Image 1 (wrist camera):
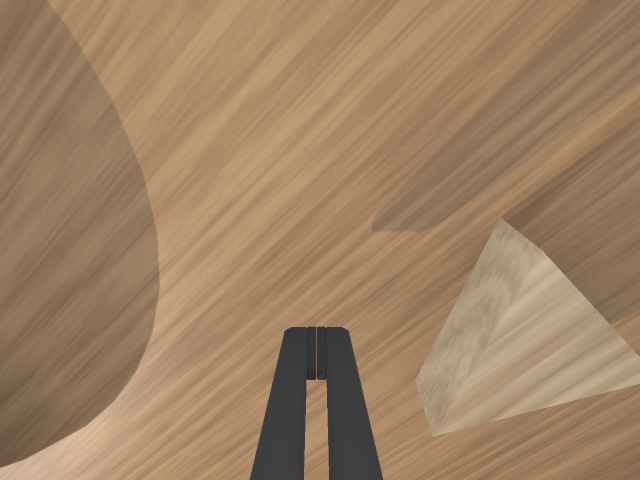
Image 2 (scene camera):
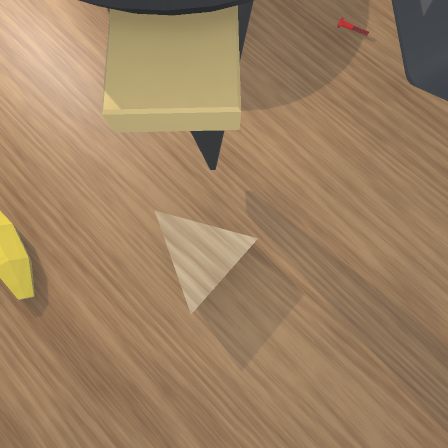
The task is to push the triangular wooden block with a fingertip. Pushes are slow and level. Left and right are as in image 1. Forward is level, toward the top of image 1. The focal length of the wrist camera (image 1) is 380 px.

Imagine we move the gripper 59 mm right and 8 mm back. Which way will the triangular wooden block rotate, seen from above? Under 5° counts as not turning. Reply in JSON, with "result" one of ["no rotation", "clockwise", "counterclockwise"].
{"result": "no rotation"}
